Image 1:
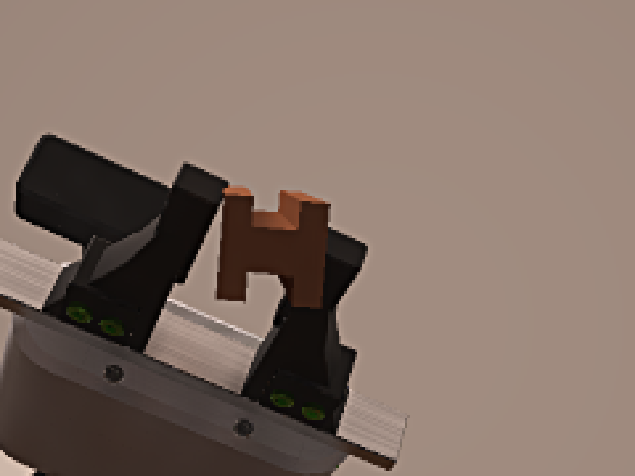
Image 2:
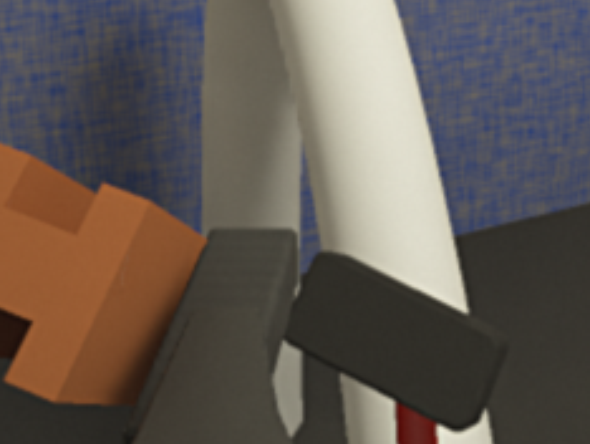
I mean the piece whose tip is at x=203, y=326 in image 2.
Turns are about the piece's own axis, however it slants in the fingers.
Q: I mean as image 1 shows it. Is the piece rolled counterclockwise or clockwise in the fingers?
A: Counterclockwise
